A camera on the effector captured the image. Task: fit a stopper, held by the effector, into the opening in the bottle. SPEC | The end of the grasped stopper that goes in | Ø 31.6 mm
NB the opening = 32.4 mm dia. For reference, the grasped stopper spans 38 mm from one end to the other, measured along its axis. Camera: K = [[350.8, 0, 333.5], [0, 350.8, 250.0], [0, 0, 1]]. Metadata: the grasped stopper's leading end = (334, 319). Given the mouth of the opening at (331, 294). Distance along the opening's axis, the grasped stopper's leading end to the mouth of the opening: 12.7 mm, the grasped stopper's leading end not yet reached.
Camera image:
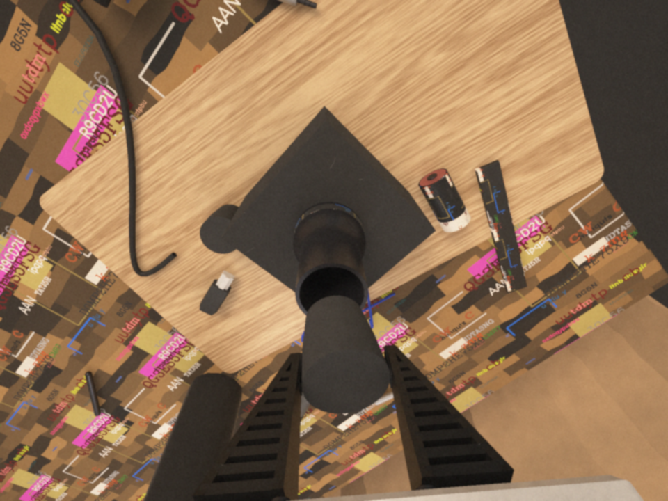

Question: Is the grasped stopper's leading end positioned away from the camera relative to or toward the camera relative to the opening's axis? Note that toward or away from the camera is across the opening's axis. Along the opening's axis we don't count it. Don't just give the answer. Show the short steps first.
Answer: Leading end at (334, 319), opening at (331, 294)
Gap along the axis ≈ 12.7 mm
Pushed straight in, it lands at (333, 303)
Its miss has a component of 8.6 px away from the camera
Scale that way ≈ 1.65 px/mm
Offset = 8.6 / 1.65 = 5.2 mm
So: Away
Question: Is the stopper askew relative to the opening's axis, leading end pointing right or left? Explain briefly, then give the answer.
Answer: Leading end at (334, 319)
30 mm back along its center line: (343, 367)
If it were straight, that would be at (336, 368)
The difference has a component of 6.9 px right
At about 2.54 px/mm, that's 6.9 / 2.54 = 2.7 mm
Its rear end leans asin(2.7 / 30) = 5° that way, so its leading end points left
So: Left
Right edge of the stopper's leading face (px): (362, 316)
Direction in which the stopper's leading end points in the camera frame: [-0.12, -0.46, 0.88]
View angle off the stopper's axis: 39°
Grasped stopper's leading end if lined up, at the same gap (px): (332, 310)
